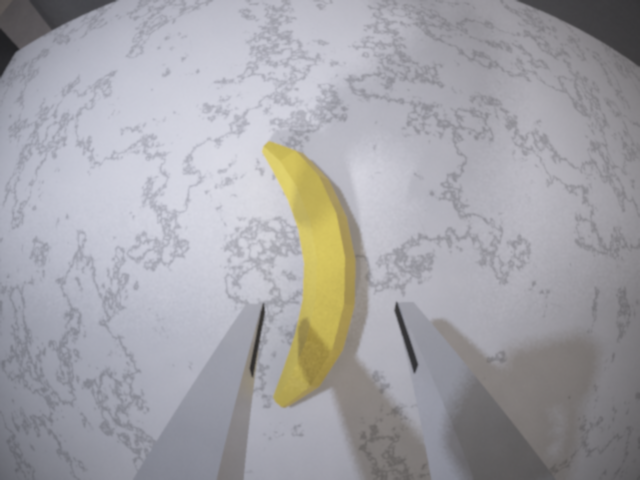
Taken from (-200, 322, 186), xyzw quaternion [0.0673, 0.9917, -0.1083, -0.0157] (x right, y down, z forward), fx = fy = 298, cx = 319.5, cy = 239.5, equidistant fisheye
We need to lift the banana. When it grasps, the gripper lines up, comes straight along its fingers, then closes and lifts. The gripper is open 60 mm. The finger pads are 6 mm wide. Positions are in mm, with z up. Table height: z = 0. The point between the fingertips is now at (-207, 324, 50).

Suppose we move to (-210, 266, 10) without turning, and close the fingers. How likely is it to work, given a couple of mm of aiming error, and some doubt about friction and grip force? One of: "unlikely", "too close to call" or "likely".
too close to call
